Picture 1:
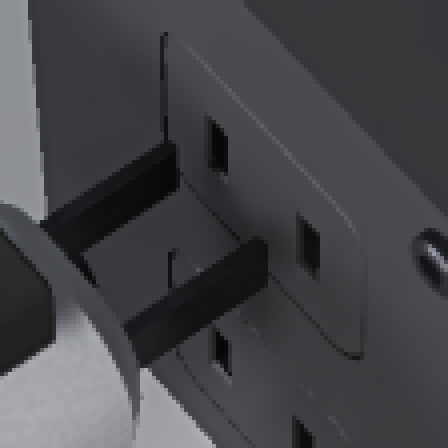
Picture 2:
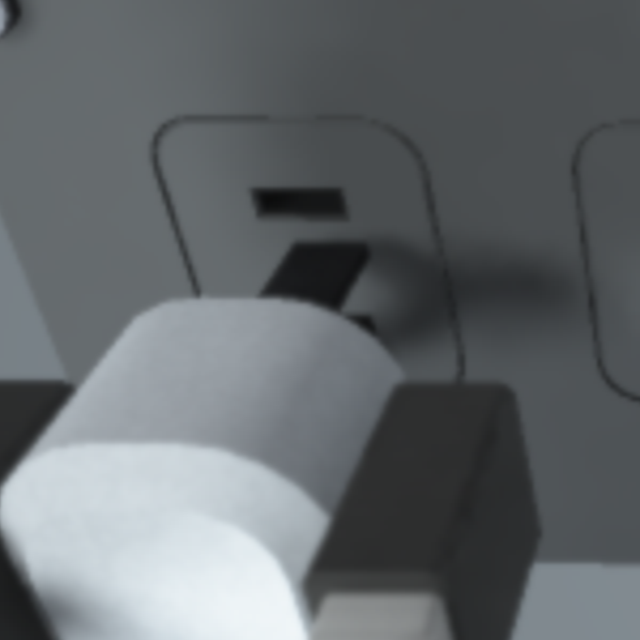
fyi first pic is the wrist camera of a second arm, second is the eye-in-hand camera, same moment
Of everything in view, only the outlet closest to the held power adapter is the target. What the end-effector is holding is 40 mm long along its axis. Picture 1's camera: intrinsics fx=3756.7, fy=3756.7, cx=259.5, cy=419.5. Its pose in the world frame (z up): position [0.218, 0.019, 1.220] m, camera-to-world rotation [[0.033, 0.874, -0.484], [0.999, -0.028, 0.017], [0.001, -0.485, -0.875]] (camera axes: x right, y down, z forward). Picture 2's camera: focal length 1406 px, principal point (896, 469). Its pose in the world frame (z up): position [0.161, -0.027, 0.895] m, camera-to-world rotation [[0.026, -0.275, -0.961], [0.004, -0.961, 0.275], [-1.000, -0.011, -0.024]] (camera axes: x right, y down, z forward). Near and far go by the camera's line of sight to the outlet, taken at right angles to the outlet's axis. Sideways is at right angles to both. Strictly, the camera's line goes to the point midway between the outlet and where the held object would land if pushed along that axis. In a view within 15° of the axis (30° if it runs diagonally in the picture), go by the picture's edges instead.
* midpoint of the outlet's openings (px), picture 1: (262, 198)
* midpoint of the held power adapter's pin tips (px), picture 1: (220, 210)
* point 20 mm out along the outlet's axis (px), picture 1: (76, 320)
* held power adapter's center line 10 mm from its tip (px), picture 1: (128, 270)
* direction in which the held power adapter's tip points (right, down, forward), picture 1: [0.79, -0.54, 0.30]
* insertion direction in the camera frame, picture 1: [0.79, -0.54, 0.30]
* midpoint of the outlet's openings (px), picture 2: (316, 268)
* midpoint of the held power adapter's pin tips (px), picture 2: (350, 310)
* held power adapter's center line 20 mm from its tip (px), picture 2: (275, 444)
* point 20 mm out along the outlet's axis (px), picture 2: (237, 396)
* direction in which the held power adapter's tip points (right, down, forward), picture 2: [-0.01, -0.62, 0.79]
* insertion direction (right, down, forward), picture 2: [-0.01, -0.62, 0.79]
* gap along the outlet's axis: 2 mm
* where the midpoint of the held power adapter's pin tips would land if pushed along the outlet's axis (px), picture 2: (358, 295)
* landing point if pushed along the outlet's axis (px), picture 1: (242, 195)

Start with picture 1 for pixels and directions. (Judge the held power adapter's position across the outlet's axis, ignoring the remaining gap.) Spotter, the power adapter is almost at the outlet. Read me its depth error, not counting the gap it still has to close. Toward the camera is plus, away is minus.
-4 mm

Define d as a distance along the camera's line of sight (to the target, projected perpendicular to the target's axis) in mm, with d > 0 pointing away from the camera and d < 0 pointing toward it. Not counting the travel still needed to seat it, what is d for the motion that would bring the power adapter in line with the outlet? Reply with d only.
-4
